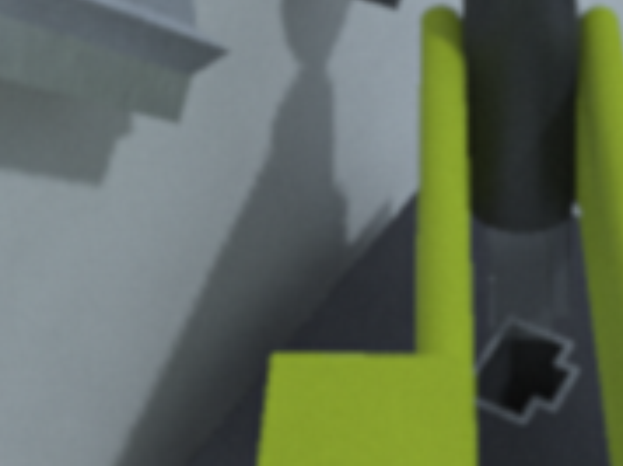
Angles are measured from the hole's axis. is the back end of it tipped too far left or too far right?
left
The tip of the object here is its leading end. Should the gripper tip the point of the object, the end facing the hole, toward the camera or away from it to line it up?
Away from it
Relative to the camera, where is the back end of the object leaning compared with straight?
Away from the camera
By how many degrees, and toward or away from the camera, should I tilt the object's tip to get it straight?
5 degrees, away from the camera.
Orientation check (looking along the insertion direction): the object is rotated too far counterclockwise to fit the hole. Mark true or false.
True
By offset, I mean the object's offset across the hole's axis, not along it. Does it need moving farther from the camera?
No.
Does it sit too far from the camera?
Yes.
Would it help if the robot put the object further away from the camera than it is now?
No
